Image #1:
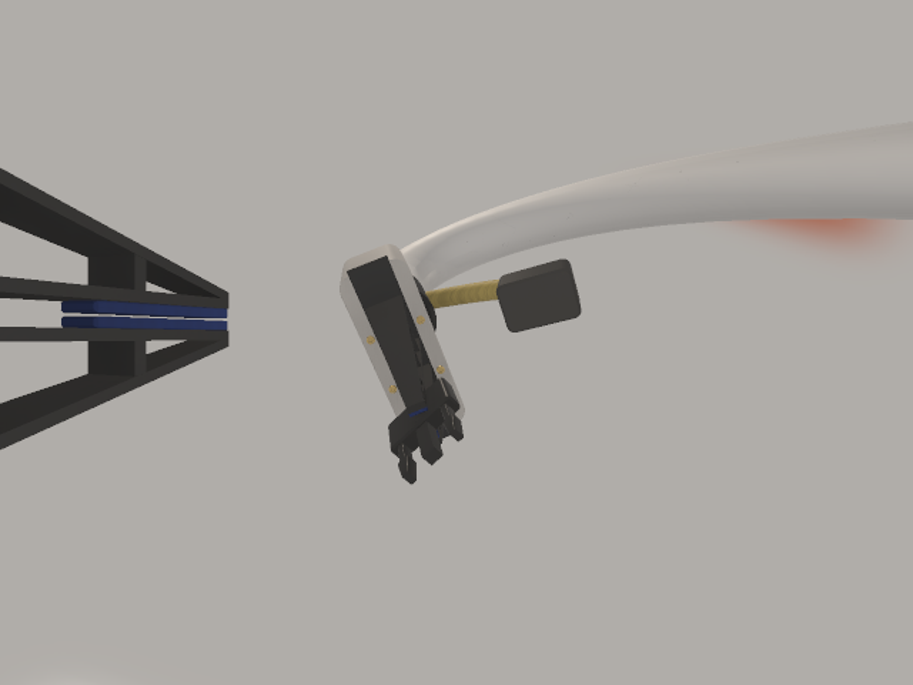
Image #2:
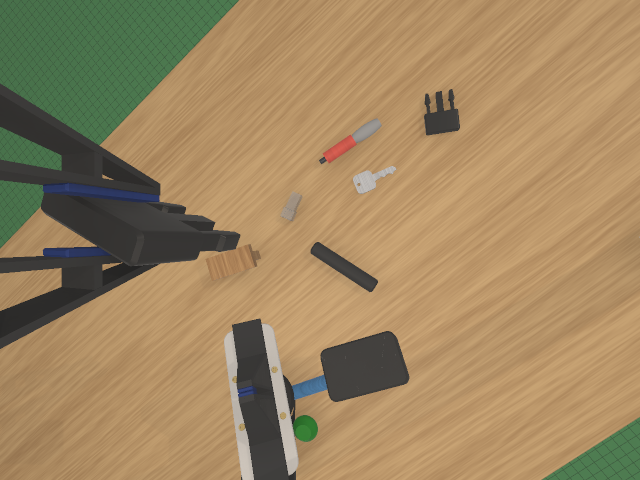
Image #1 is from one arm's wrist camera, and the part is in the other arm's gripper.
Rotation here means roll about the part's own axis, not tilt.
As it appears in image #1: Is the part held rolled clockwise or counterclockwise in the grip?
Counterclockwise
